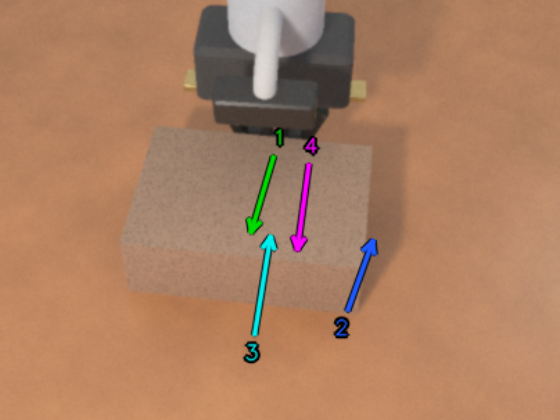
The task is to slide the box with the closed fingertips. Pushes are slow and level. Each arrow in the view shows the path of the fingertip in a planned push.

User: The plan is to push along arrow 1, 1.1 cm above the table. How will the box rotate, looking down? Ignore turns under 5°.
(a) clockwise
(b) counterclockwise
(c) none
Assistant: c

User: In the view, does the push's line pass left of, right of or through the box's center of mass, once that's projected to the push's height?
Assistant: Through it
